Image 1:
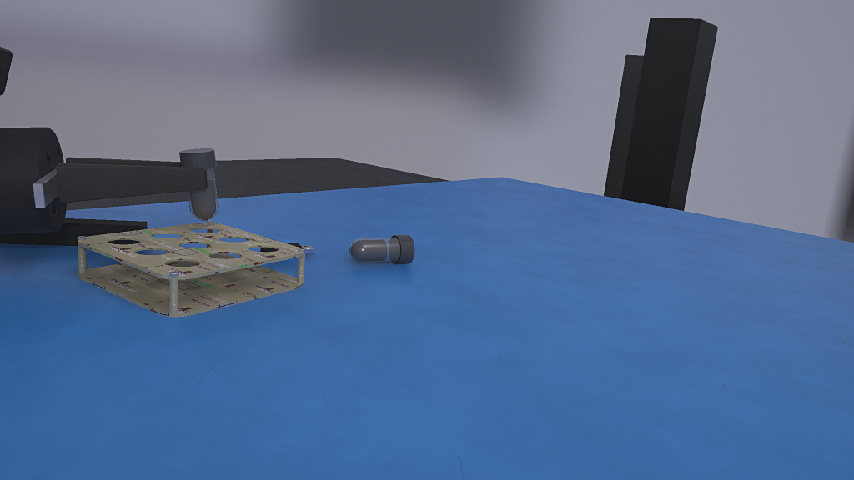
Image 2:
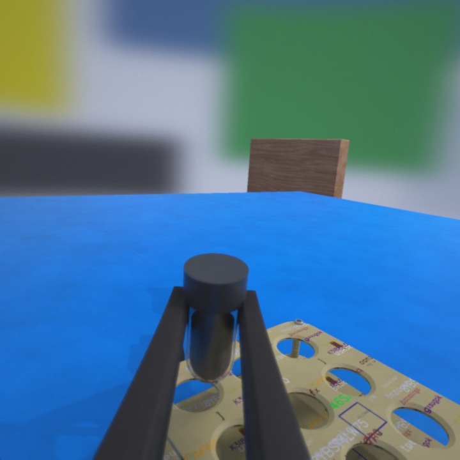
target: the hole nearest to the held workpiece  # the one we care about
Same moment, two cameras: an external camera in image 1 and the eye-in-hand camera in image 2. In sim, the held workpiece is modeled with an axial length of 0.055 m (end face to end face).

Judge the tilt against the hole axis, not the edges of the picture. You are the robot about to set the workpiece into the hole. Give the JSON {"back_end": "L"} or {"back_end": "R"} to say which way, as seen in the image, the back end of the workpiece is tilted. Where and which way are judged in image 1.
{"back_end": "L"}

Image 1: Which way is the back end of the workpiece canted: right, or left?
It's canted left.

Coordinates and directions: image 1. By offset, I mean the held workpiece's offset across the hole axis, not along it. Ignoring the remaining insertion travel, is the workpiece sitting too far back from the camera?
No.

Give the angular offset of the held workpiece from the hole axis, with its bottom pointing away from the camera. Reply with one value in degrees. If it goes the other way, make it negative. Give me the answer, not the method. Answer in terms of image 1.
0
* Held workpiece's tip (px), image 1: [205, 220]
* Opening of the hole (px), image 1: [205, 229]
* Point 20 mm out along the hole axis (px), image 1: [205, 204]
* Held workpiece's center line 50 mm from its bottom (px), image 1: [197, 156]
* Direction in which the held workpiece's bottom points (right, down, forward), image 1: [0.03, 0.96, 0.27]
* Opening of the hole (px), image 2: [195, 391]
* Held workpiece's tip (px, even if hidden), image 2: [208, 375]
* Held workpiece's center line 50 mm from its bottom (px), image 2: [215, 277]
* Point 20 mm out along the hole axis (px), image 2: [197, 352]
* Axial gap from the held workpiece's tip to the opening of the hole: 8.6 mm
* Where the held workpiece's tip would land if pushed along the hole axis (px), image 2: [207, 391]
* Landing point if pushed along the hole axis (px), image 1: [205, 230]
